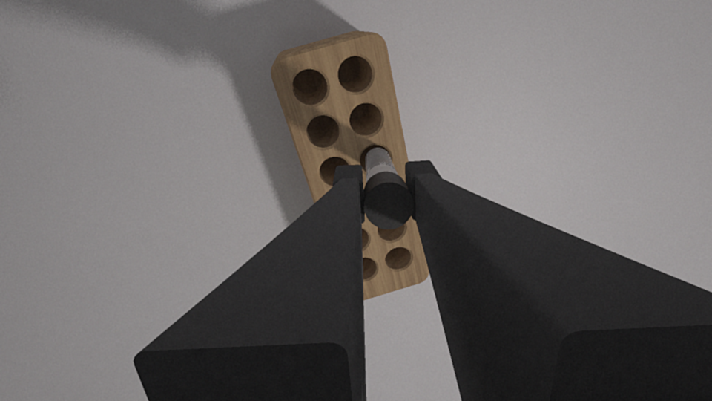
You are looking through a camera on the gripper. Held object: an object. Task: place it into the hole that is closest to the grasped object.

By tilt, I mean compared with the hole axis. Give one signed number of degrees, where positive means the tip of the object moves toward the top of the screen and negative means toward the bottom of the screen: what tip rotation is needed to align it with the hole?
9
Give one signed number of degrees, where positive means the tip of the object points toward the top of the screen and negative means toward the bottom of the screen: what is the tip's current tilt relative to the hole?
-9
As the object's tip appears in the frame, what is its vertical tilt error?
Tip tilted down
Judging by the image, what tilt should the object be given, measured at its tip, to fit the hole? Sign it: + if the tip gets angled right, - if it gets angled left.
-10°
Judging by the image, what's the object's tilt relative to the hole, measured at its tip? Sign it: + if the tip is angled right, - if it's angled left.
10°
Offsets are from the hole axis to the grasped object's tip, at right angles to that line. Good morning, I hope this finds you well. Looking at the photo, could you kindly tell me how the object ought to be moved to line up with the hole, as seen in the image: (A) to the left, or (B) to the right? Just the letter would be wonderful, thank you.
A
